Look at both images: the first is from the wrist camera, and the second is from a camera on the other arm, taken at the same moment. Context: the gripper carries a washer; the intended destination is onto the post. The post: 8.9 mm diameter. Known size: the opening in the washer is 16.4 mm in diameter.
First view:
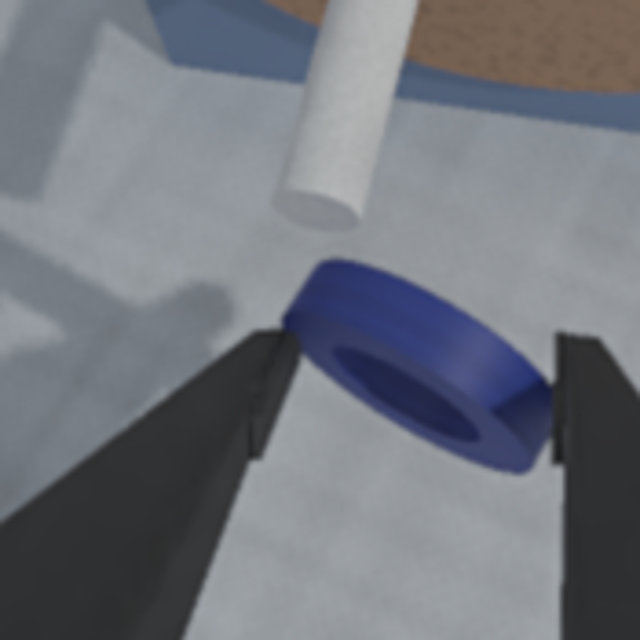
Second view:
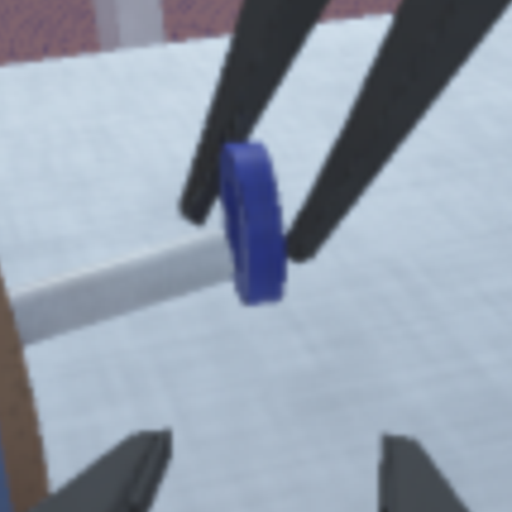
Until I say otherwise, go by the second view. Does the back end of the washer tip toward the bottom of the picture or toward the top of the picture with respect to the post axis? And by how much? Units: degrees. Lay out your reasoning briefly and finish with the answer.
Leading end at (233, 226)
10 mm back along its center line: (291, 218)
If it were straight, that would be at (284, 210)
The difference has a component of 9.9 px toward the bottom of the picture
At about 5.83 px/mm, that's 9.9 / 5.83 = 1.7 mm
Its back end leans asin(1.7 / 10) = 10° that way, so its leading end points toward the top of the picture
Answer: 10 degrees down
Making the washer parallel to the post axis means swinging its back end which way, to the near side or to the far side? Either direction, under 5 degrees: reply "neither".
Far side
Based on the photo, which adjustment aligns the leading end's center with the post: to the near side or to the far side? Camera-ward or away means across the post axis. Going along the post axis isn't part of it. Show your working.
The second view: leading end at (233, 226), post at (219, 254)
The first view: leading end at (438, 340), post at (315, 211)
Let g be the gap along the axis, d the offset away from the second view's camera, and s the offset downward in the second view
s ≈ -3.8 mm
In the second view it looks 3.7 mm out along the axis: 0.91 g - 0.4 d = 3.7
In the first view it looks 14.5 mm across the axis (right is positive): 0.98 d - 0.19 s = 14.5
Solving: g = 10.2 mm, d = 14.1 mm
Answer: Near side
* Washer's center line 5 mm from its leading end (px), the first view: (411, 385)
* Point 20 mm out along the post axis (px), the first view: (262, 405)
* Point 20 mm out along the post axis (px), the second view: (327, 221)
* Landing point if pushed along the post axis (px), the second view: (179, 242)
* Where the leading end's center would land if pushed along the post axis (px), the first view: (460, 244)
